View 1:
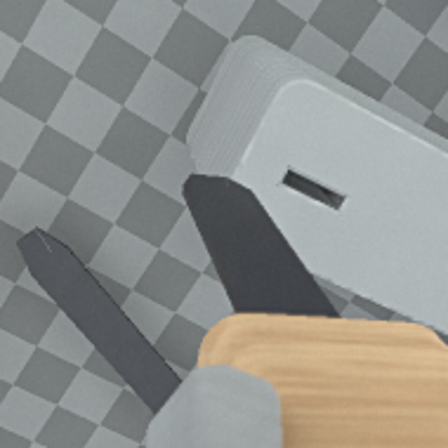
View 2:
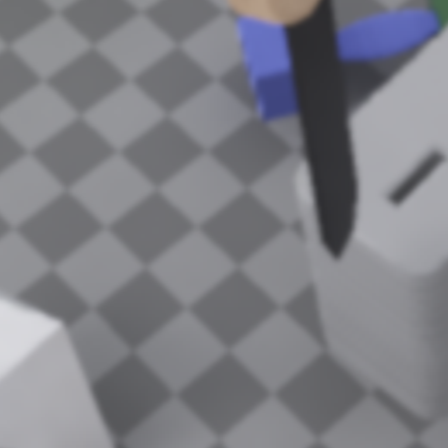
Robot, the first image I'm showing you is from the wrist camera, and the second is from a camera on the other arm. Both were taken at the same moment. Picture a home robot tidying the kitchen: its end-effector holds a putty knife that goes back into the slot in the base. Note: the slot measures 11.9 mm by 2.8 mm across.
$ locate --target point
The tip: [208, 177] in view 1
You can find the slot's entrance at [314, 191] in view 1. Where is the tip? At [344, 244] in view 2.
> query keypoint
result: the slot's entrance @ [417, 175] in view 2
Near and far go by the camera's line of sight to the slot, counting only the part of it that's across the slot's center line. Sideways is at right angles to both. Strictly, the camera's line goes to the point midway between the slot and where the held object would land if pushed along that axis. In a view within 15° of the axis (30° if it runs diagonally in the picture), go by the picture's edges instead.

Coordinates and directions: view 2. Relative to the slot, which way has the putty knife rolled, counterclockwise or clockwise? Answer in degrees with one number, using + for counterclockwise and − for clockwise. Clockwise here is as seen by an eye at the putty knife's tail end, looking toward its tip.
20
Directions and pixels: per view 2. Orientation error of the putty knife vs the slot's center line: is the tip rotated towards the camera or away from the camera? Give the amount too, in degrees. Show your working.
If it were straight, the putty knife would be seen about 31° from end-on
It's seen about 33° from end-on
Its tail end leans 33 - 31 = 2° away from the camera, so its tip points towards the camera
Answer: towards, 2 degrees
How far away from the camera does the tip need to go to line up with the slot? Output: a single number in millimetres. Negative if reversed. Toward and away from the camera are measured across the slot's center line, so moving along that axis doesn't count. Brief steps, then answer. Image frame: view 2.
View 2: tip at [344, 244], slot at [417, 175]
View 1: tip at [208, 177], slot at [314, 191]
Let g be the gap along the axis, d the offset away from view 2's camera, and s the offset to the right in view 2
s ≈ -12.5 mm
In view 2 it looks -9.2 mm out along the axis: 0.55 g + 0.84 d + 0.03 s = -9.2
In view 1 it looks -12.0 mm across the axis (right is positive): 0.95 d - 0.3 s = -12.0
Solving: g = 9.3 mm, d = -16.6 mm
Answer: 16.6
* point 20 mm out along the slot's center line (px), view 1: [344, 230]
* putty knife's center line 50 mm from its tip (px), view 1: [280, 302]
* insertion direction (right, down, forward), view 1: [-0.15, -0.42, 0.90]
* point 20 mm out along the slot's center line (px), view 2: [410, 104]
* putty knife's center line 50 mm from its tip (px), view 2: [311, 34]
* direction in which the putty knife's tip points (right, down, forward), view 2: [0.00, 0.65, 0.76]
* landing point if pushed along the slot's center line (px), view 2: [349, 274]
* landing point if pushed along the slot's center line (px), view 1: [202, 162]
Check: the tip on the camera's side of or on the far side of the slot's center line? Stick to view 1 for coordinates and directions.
camera's side
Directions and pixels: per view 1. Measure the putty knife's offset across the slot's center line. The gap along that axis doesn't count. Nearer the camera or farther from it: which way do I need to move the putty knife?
Farther from it.
